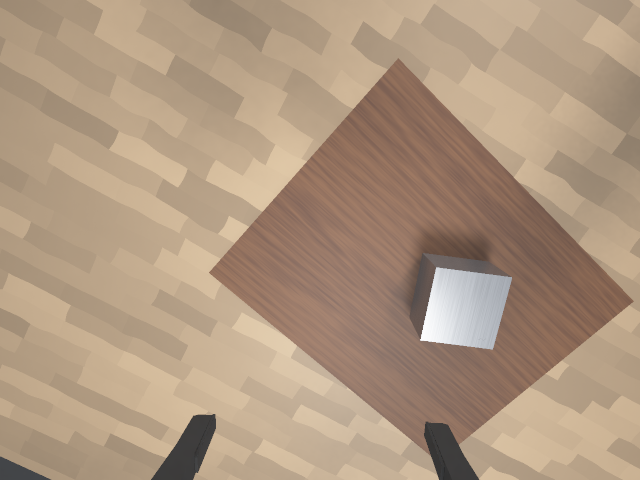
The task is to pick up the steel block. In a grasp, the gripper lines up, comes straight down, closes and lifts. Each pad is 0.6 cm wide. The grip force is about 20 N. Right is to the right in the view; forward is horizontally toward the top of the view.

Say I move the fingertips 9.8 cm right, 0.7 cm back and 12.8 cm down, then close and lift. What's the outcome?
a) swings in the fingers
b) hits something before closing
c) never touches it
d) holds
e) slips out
d
